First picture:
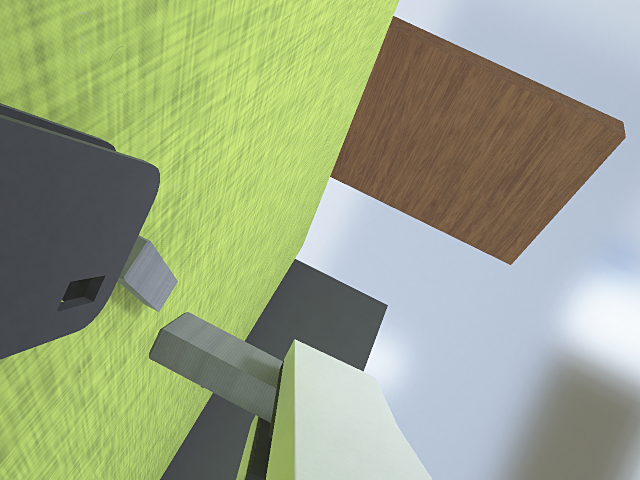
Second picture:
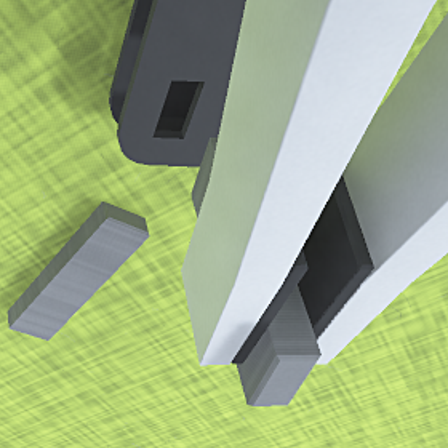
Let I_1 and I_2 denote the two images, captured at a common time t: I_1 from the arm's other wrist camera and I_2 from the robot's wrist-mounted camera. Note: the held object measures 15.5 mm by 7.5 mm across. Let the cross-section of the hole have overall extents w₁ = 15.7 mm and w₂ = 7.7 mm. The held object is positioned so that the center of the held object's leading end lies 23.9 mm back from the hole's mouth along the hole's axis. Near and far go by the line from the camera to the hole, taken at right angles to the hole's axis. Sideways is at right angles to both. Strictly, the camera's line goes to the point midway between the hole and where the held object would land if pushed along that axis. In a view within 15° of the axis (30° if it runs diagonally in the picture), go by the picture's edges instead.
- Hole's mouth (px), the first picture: (82, 292)
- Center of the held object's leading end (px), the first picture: (167, 332)
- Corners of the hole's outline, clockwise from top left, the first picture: (70, 281), (105, 275), (93, 301), (56, 311)
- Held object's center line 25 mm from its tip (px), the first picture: (263, 382)
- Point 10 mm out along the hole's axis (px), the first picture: (118, 311)
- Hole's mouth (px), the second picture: (178, 110)
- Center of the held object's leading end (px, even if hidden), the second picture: (216, 164)
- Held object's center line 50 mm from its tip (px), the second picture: (275, 357)
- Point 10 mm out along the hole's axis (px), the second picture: (186, 137)
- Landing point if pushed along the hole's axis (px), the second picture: (193, 97)
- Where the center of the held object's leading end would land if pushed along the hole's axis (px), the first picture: (77, 285)

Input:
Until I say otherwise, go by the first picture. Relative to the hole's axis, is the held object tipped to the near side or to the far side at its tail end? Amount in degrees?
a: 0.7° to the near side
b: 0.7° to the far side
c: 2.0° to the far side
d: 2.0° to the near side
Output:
c

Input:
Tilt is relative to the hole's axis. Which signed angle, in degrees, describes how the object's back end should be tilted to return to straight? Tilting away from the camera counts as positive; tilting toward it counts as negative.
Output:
-2.0°

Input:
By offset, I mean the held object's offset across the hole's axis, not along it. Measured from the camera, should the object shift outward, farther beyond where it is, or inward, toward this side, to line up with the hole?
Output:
Outward

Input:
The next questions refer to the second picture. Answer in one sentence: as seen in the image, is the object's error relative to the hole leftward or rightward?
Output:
Its error is rightward.

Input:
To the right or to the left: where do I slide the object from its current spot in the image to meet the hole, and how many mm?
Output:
To the left, 4.0 mm
